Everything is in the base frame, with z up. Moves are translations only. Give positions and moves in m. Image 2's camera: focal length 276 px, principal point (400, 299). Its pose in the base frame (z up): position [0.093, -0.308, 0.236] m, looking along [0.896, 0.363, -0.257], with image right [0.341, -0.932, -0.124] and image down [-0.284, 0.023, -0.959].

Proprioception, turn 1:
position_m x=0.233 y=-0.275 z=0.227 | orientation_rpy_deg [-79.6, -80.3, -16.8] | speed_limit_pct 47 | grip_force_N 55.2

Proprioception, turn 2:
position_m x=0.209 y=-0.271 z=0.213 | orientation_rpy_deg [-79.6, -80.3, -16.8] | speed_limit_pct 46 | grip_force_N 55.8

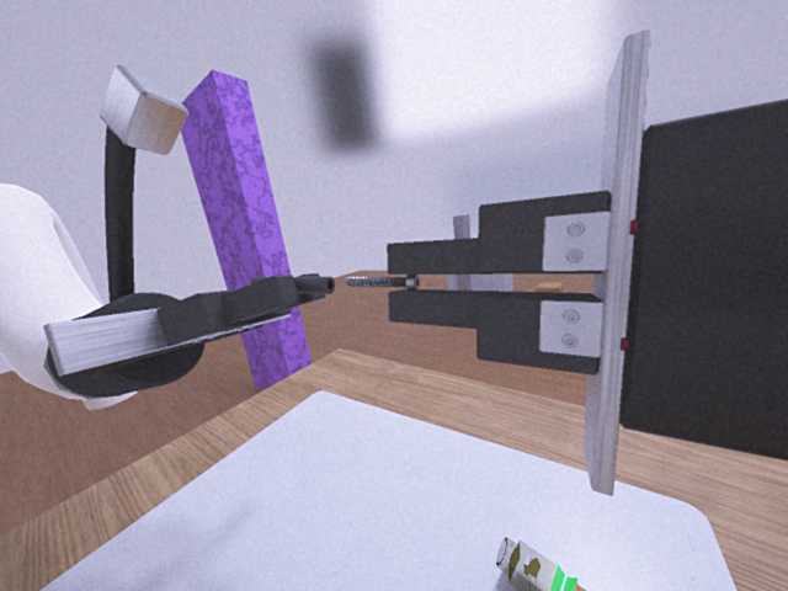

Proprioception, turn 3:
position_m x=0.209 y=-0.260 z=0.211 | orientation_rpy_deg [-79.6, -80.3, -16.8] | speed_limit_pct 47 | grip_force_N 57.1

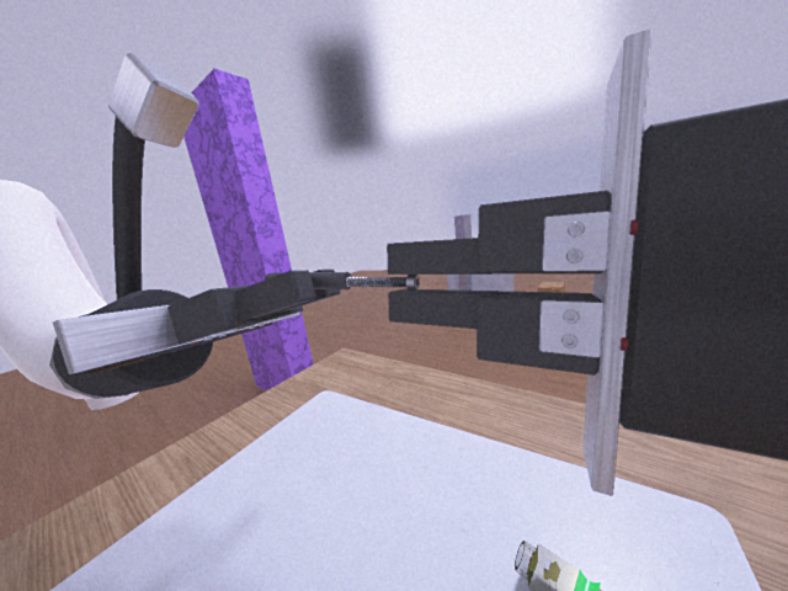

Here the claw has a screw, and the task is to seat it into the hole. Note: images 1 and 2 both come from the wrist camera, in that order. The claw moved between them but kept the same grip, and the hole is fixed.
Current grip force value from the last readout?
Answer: 57.1 N
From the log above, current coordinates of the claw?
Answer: x=0.209 y=-0.260 z=0.211
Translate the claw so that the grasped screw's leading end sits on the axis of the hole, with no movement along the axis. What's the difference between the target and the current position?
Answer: x=0.004 y=0.000 z=0.000
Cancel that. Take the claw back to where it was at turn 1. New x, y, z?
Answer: x=0.233 y=-0.275 z=0.227
